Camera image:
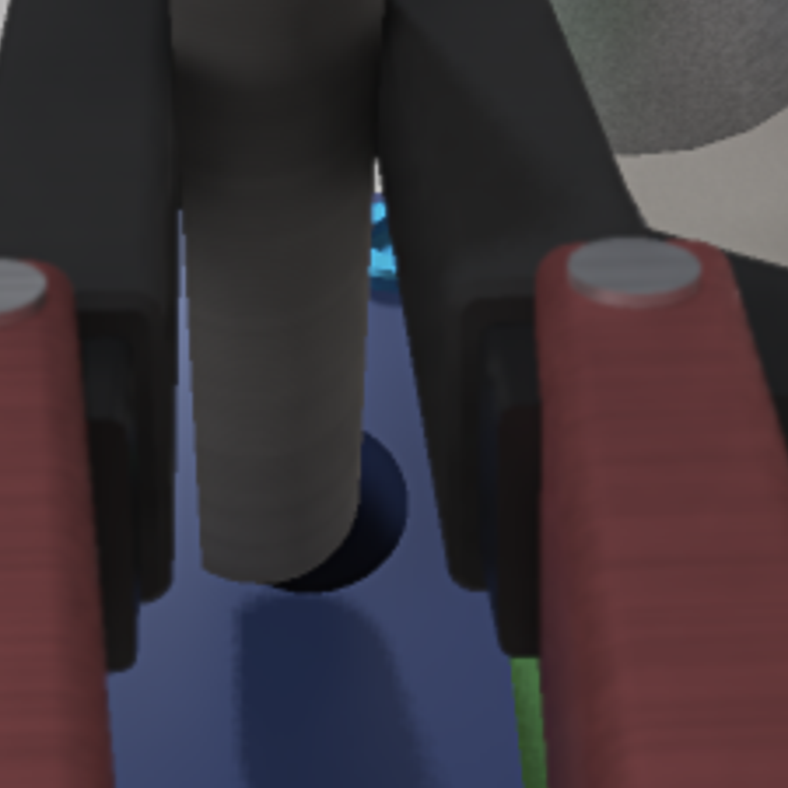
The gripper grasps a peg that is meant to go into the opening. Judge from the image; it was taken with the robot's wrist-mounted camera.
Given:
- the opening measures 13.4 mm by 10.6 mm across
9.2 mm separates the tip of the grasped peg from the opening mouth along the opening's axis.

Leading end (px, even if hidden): (258, 491)
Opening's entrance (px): (309, 502)
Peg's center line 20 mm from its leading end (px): (255, 331)
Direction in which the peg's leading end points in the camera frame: [0.00, 0.66, 0.75]
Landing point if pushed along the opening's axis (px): (262, 563)
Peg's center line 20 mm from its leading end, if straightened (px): (248, 314)
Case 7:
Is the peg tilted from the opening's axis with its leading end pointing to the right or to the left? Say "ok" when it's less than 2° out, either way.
ok
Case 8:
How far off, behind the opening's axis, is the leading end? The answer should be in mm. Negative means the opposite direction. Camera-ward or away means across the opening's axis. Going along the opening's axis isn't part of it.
-4
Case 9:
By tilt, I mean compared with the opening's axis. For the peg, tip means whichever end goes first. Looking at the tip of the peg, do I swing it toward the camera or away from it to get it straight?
Toward
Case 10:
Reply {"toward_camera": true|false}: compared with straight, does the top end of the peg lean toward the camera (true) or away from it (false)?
{"toward_camera": true}
